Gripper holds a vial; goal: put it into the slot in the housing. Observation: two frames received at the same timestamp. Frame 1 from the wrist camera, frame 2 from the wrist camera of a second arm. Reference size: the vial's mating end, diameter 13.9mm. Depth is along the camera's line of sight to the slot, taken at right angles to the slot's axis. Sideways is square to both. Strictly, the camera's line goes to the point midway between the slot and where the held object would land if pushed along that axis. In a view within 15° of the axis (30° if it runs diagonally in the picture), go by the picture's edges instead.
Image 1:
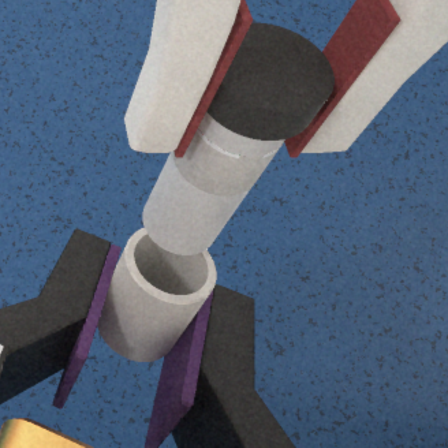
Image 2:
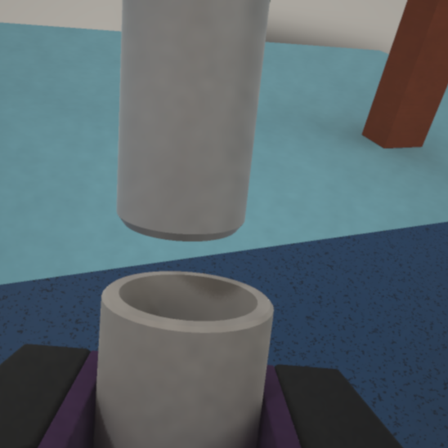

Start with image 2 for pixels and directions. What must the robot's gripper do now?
Tilt the vial's rear end 7° to the far side, pivoting on its leading end. Move the vial 1.5 mm right and 3.7 mm to the near side. Then push it straight in.
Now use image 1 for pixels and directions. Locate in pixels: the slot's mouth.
[171, 261]
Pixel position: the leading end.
[177, 224]
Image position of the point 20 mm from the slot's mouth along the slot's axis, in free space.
[205, 201]
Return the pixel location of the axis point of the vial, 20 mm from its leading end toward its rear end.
[210, 168]
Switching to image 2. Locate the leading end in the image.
[180, 221]
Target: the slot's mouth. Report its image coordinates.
[188, 294]
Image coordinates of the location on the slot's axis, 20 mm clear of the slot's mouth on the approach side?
[206, 99]
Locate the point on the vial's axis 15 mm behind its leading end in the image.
[190, 79]
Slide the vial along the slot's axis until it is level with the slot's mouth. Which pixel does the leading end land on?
[175, 283]
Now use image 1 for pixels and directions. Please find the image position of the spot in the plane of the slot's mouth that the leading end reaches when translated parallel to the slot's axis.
[166, 244]
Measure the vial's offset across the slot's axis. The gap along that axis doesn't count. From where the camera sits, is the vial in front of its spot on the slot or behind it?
behind
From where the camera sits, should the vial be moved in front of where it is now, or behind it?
in front
